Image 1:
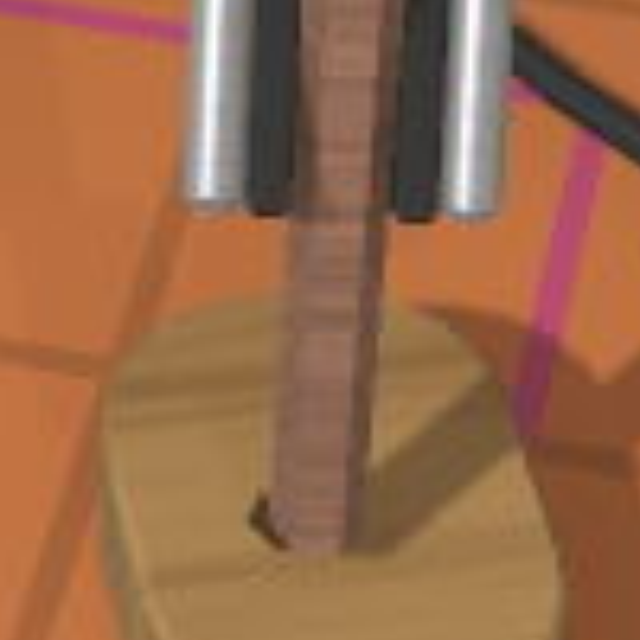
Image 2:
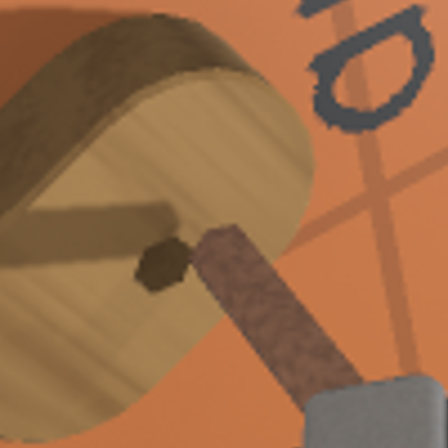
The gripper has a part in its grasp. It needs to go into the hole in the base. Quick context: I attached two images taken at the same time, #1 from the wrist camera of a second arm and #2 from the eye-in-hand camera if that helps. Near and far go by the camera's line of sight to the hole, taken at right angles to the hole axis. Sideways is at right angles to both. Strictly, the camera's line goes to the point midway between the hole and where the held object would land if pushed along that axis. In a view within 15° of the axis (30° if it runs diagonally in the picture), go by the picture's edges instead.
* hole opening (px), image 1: [293, 516]
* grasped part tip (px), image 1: [316, 529]
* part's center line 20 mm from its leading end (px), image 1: [333, 287]
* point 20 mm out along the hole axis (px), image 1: [309, 289]
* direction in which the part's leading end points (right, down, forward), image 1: [0.01, 0.73, 0.68]
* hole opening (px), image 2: [163, 265]
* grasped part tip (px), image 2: [216, 249]
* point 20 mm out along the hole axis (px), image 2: [279, 403]
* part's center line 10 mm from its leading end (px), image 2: [271, 318]
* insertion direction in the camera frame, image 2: [-0.55, -0.42, 0.72]
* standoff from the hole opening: 3.5 mm
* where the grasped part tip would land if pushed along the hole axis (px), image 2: [197, 227]
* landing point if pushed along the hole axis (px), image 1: [313, 566]

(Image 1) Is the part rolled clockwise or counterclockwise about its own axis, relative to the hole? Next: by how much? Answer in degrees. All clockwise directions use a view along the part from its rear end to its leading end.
13° clockwise

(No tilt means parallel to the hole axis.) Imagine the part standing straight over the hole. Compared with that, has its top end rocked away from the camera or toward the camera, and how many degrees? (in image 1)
Away from the camera, 2 degrees.

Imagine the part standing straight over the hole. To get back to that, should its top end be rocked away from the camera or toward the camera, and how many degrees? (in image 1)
Toward the camera, 2 degrees.

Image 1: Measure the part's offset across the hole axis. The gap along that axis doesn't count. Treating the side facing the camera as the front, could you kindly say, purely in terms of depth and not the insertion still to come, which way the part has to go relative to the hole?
Toward the back

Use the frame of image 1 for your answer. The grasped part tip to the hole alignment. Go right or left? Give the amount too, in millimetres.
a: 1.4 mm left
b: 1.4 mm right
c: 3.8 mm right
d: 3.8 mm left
a

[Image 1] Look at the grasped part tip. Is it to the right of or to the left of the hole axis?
right

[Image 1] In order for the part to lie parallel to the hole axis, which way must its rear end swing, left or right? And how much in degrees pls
0°
